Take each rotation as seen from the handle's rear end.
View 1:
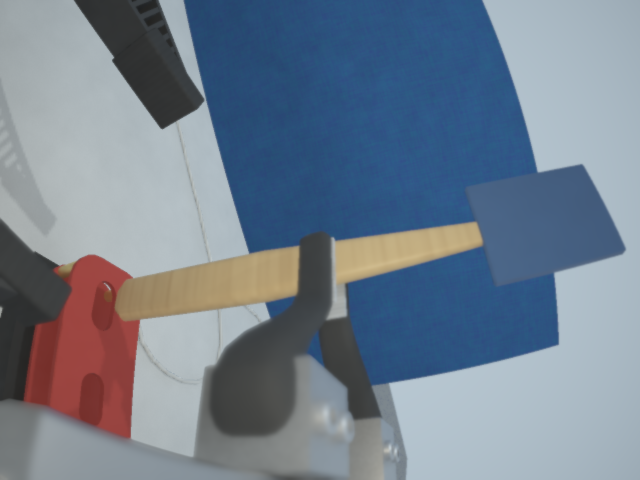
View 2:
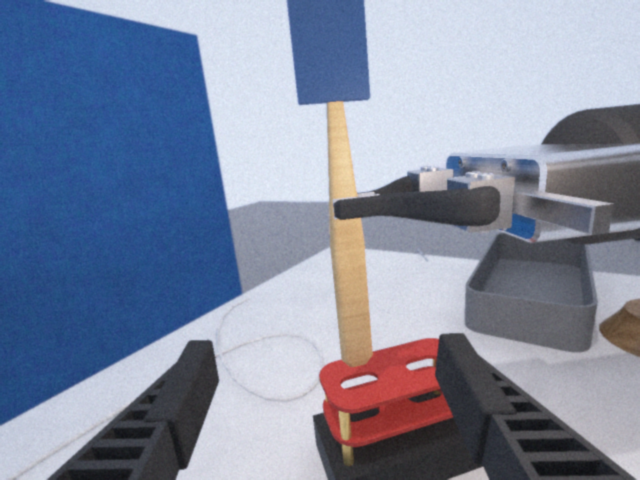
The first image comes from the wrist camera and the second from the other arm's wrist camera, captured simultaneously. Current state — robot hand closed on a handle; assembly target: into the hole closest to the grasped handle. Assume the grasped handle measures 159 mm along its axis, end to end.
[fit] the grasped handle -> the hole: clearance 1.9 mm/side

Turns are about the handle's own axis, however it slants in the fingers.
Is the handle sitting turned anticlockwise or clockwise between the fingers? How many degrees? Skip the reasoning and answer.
Anticlockwise, 8 degrees

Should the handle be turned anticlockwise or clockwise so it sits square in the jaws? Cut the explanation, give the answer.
Clockwise
